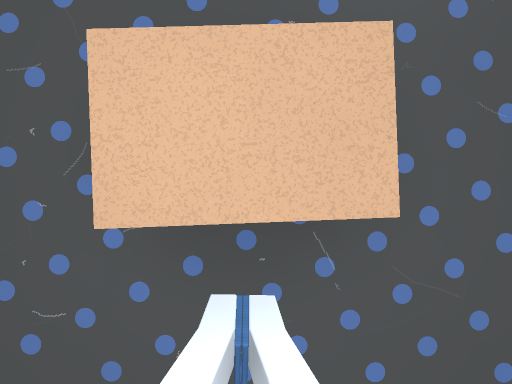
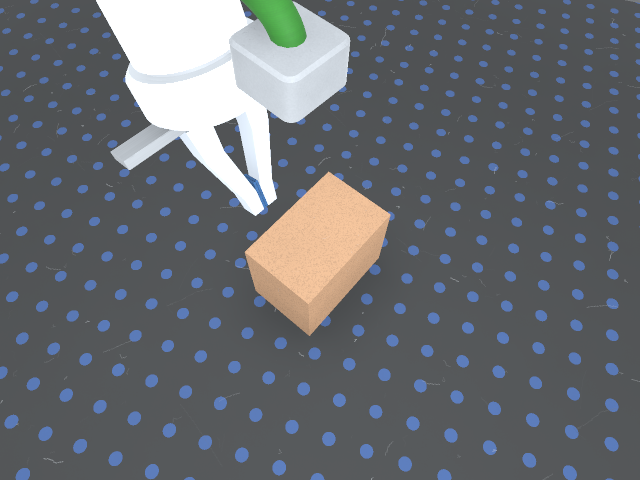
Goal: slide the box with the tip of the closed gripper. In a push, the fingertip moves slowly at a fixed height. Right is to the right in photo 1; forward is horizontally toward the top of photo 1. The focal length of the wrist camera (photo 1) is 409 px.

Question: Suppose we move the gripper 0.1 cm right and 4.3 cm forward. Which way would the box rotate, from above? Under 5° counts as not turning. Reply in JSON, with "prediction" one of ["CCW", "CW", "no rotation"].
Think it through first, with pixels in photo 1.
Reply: The push goes from (242, 312) to (246, 177).
In photo 1, it goes mostly up.
The center of mass is at (244, 139).
The push's line passes through the center of mass.
Pushing up, through the center of mass, slides it with almost no turn.
Answer: {"prediction": "no rotation"}
